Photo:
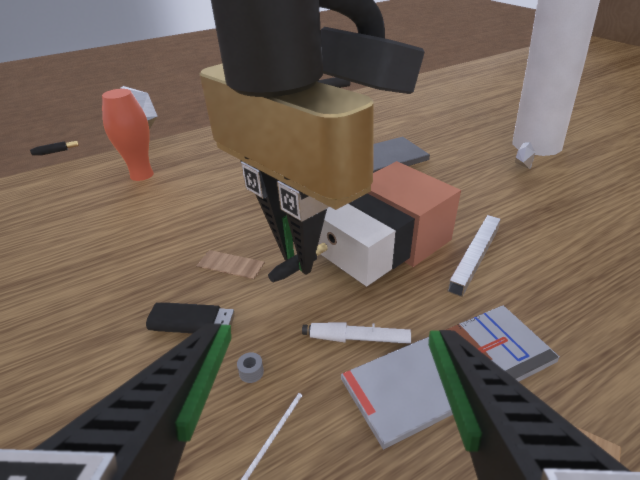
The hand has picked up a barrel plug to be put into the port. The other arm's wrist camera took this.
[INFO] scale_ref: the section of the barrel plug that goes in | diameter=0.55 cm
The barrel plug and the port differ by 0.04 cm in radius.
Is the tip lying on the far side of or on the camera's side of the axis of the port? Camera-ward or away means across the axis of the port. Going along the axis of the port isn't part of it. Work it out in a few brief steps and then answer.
Tip at [325, 246], port at [331, 238]
Gap along the axis ≈ 5.3 mm
Pushed straight in, it lands at [331, 242]
Its miss has a component of 1.9 px away from the camera
Scale that way ≈ 0.84 px/mm
Offset = 1.9 / 0.84 = 2.3 mm
=> Far side

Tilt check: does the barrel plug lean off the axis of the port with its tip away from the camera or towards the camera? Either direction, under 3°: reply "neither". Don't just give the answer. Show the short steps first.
Tip at [325, 246]
30 mm back along its center line: [288, 267]
If it were straight, that would be at [288, 267]
The difference has a component of 0.0 px towards the camera
At about 0.73 px/mm, that's 0.0 / 0.73 = 0.0 mm
Its back end leans asin(0.0 / 30) = 0° that way
=> neither

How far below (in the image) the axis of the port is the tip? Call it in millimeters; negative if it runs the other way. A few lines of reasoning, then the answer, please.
Tip at [325, 246], port at [331, 238]
Gap along the axis ≈ 5.3 mm
Pushed straight in, it lands at [331, 242]
Its miss has a component of 3.4 px down in the image
Scale that way ≈ 1.58 px/mm
Offset = 3.4 / 1.58 = 2.2 mm
=> +2.2
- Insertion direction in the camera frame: [0.75, -0.43, 0.51]
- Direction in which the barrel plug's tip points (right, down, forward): [0.75, -0.43, 0.51]
